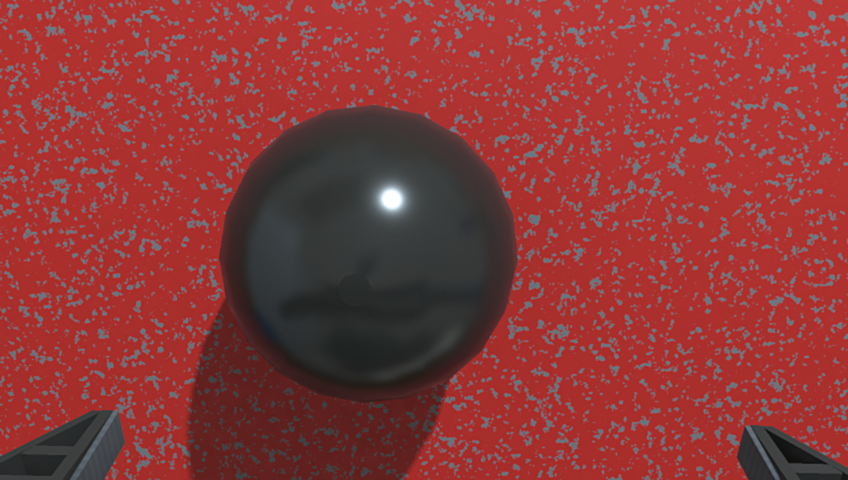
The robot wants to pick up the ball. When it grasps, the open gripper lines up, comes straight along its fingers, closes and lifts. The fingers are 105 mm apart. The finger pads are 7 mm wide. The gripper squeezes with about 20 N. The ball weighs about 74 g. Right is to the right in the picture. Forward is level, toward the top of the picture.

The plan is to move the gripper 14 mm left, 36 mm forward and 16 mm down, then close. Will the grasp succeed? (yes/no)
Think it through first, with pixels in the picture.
Open fingertips: (70, 202) and (645, 213)
Their height above the table: 52 mm
Way in: clear.
The fingers overlap it by 11 mm from their tips.
They meet a corner or a slope.
That's too steep for friction to hold.
Answer: no

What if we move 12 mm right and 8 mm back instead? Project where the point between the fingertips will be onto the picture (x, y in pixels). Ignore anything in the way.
(501, 478)
